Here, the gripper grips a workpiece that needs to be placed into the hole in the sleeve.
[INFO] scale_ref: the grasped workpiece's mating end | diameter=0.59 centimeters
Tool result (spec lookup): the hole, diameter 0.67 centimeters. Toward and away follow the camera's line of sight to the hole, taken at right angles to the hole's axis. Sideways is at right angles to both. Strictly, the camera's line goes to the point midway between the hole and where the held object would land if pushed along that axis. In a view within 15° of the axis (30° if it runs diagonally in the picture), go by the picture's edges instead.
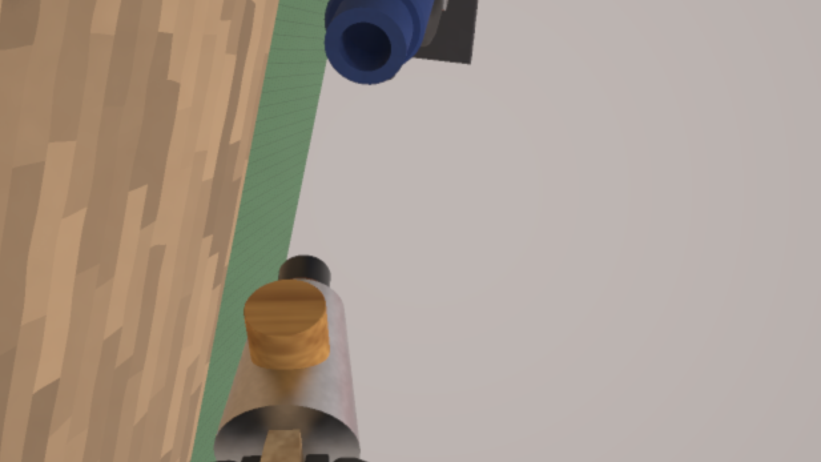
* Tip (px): (304, 273)
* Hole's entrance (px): (365, 47)
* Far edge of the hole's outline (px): (356, 69)
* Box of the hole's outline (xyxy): [339, 22, 391, 71]
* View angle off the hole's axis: 25.3°
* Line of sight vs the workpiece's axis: 43.1°
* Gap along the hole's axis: 25.2 mm
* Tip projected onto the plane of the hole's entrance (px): (344, 162)
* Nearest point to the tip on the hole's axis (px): (325, 143)
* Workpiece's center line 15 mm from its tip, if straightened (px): (272, 362)

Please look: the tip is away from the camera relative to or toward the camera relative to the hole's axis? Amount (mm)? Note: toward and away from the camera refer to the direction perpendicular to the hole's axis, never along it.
Away, 17.2 mm

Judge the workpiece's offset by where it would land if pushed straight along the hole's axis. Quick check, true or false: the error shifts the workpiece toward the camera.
False

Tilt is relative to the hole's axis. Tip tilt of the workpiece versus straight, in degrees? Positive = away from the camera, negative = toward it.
-2.7°
